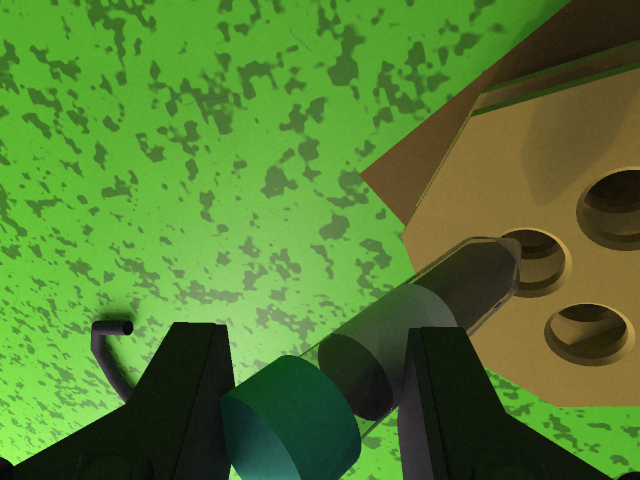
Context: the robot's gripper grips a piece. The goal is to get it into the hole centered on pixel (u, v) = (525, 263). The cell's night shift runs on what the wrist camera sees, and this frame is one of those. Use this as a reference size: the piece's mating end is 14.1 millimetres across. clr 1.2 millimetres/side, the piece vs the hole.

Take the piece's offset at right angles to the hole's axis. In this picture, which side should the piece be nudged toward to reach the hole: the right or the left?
It should be nudged toward the right.

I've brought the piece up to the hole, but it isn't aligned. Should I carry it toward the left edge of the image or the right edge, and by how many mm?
The right edge, 3 mm

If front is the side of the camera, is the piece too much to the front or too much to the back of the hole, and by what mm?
Too much to the front, 9 mm.

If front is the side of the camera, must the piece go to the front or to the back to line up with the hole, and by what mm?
To the back, 9 mm.

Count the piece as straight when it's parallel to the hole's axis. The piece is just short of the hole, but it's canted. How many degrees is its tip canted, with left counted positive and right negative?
-21°

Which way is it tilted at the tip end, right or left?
right

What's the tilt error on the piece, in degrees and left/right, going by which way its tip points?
21° right

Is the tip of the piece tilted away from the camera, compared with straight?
Yes

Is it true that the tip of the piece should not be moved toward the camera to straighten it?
No
